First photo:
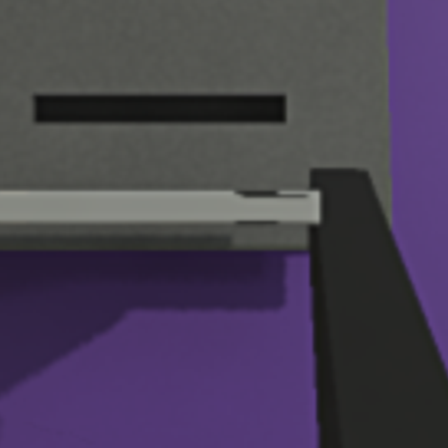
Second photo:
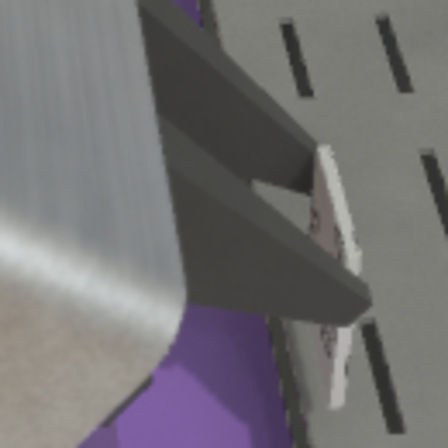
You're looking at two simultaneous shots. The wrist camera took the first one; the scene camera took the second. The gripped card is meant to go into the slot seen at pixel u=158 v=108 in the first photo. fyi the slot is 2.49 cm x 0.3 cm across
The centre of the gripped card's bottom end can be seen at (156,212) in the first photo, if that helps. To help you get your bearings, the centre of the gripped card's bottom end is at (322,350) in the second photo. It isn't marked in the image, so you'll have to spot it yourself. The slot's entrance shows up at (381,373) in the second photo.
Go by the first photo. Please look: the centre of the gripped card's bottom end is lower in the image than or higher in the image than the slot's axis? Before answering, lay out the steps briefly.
Leading end at (156,212), slot at (158,108)
Gap along the axis ≈ 6.5 mm
Pushed straight in, it lands at (159,213)
Its miss has a component of 104.2 px down in the image
Scale that way ≈ 10.37 px/mm
Offset = 104.2 / 10.37 = 10.0 mm
So: Lower
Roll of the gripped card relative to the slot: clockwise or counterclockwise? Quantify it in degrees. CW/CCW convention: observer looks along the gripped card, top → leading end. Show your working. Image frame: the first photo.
Across its leading end, its midline runs from (156,224) to (156,200)
Matched to the slot, that would run from (156,224) to (156,200)
So it's rolled about 0°
So: 0°
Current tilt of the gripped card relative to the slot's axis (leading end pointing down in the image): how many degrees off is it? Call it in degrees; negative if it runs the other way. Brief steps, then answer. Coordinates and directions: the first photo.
Leading end at (156,212)
30 mm back along its center line: (134,207)
If it were straight, that would be at (134,207)
The difference has a component of 0.0 px down in the image
At about 15.44 px/mm, that's 0.0 / 15.44 = 0.0 mm
Its top leans asin(0.0 / 30) = 0° that way
So: 0
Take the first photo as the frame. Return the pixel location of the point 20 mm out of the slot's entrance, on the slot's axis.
(147,84)
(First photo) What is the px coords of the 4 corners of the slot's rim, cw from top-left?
(32,93), (285,93), (286,123), (31,123)
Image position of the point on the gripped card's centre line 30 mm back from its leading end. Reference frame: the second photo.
(337,209)
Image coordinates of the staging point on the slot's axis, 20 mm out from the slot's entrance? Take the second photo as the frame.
(393,284)
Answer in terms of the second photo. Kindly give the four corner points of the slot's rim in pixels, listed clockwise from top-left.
(357,318), (375,317), (407,433), (388,434)
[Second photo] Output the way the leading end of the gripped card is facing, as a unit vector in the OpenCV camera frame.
[0.00, 0.78, 0.62]
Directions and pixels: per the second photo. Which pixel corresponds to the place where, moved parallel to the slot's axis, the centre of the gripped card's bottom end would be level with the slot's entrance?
(319,378)
